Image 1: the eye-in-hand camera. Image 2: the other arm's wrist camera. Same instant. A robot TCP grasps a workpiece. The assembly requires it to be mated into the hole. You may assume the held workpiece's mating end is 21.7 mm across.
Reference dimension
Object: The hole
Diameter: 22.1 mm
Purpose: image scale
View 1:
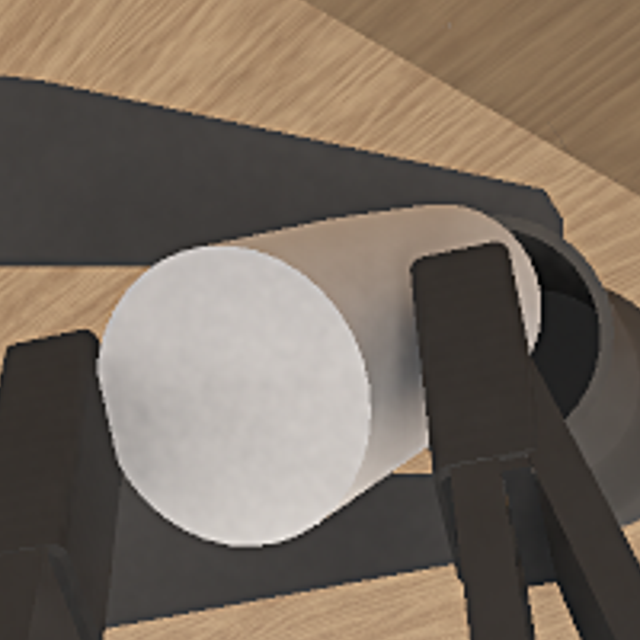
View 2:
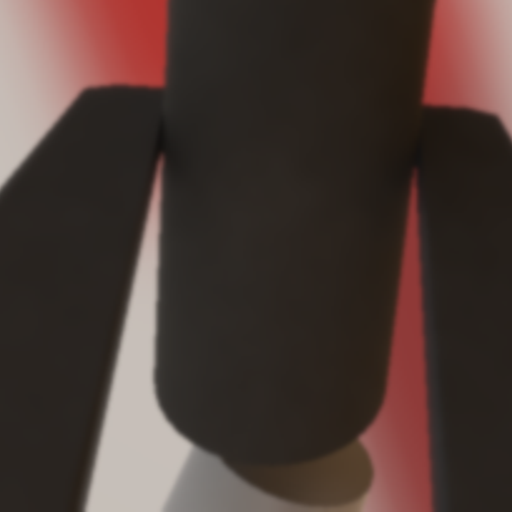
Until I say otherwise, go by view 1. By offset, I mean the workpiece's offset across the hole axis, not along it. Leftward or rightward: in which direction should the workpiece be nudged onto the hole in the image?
Rightward

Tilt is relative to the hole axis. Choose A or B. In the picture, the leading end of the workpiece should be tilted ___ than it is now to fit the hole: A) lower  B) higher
A

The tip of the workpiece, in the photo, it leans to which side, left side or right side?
right

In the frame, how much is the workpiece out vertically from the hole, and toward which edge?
2.7 mm, toward the top edge
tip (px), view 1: [445, 303]
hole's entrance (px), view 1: [486, 339]
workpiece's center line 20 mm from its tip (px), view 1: [363, 339]
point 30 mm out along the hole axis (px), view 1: [440, 299]
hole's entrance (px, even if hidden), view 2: [271, 376]
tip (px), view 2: [290, 446]
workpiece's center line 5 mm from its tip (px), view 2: [273, 485]
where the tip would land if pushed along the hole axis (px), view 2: [294, 399]
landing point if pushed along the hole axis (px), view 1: [455, 312]

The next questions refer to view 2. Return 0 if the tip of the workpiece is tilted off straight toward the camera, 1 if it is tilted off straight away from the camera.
1

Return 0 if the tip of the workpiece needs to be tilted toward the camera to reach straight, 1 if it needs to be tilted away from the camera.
0
